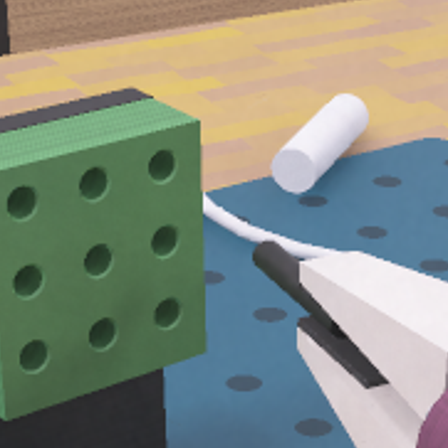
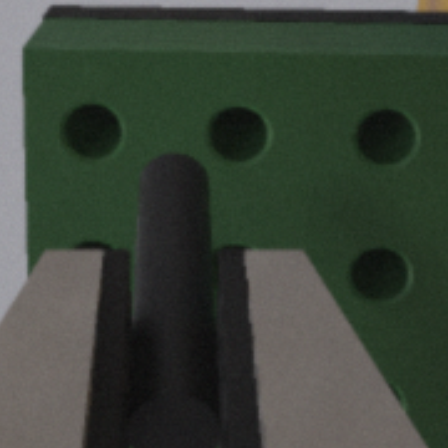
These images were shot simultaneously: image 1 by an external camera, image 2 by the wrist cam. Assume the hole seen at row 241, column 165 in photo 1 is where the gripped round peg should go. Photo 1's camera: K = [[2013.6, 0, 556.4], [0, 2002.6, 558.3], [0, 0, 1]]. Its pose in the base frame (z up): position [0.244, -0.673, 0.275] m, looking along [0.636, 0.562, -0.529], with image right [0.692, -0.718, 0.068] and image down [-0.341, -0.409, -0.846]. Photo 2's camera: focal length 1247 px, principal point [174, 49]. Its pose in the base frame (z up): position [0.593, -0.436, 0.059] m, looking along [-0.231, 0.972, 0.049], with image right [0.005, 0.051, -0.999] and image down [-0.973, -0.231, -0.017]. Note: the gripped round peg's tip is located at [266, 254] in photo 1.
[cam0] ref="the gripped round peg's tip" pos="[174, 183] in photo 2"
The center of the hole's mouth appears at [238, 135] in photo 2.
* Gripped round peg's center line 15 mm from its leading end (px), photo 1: [294, 279]
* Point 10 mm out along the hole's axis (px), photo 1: [189, 253]
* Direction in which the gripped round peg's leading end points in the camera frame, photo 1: [-0.56, -0.51, 0.65]
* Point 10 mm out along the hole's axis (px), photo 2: [238, 157]
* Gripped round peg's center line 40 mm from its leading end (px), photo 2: [174, 425]
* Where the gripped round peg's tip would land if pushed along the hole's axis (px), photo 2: [186, 100]
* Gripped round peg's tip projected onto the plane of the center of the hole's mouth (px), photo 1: [180, 210]
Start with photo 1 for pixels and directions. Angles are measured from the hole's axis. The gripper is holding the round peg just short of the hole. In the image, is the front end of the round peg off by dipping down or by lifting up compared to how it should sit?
up
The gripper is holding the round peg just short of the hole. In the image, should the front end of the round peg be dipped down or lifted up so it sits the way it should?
down
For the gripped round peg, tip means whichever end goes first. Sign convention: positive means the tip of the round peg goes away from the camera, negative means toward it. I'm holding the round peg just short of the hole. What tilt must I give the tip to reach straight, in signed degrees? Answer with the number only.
-8
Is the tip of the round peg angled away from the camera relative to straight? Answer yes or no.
yes
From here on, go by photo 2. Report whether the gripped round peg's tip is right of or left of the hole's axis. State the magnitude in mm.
Left, 7.8 mm
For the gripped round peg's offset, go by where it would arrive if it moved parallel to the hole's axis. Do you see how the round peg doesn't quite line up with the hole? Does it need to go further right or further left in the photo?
It needs to go further right.
